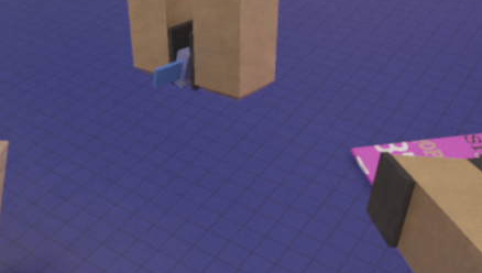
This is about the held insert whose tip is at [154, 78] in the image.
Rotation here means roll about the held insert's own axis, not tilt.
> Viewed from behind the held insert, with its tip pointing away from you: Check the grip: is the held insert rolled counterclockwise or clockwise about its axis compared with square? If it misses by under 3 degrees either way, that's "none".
Counterclockwise

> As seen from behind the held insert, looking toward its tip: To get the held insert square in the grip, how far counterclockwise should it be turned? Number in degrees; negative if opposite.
-16
